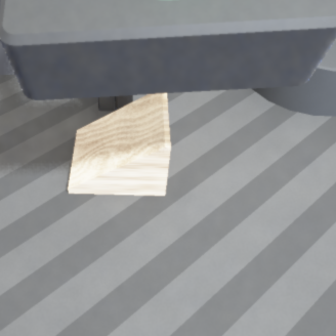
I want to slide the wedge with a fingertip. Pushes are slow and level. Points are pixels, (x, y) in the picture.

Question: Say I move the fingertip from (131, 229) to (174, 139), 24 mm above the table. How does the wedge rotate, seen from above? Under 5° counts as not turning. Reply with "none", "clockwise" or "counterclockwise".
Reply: counterclockwise
